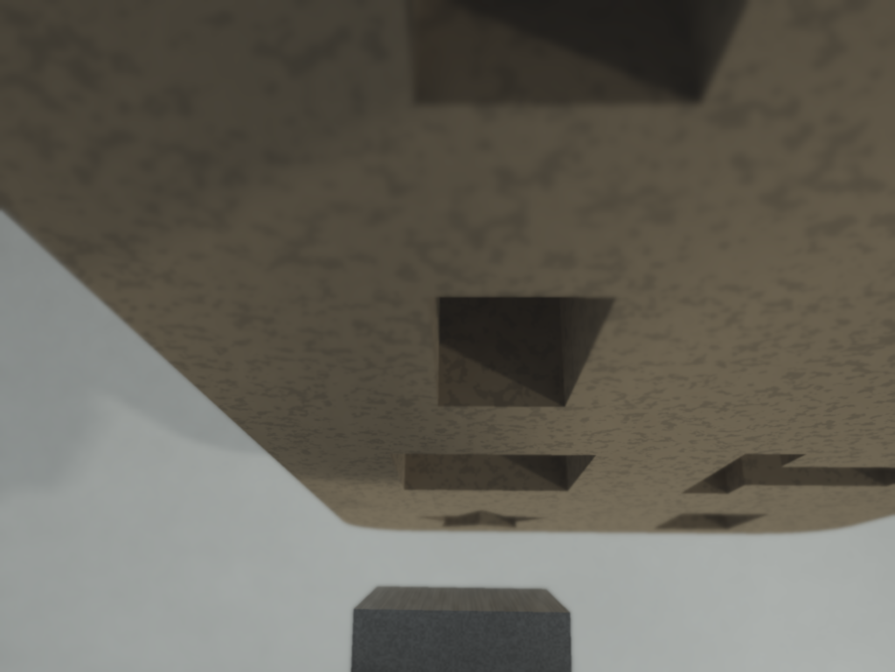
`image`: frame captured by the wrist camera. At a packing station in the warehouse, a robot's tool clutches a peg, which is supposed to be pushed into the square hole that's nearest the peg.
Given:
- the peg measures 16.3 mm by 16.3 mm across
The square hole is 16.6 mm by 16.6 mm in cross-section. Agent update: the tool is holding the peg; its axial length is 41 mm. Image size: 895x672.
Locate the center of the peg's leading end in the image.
[461, 597]
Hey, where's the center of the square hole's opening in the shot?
[488, 474]
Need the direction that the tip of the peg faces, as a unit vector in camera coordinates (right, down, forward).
[0.01, -0.97, 0.22]
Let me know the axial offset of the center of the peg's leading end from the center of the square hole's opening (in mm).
11
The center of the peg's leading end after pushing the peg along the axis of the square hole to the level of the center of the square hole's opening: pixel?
[461, 474]
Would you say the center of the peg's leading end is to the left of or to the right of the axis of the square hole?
left
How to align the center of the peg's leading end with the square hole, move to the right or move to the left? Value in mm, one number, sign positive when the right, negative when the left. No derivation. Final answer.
+2
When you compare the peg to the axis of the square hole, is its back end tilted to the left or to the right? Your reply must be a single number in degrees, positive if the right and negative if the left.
-0.5
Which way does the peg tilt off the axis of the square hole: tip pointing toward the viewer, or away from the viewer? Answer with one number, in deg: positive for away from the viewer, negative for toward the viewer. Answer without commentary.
-8.8
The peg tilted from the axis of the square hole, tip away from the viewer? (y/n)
no
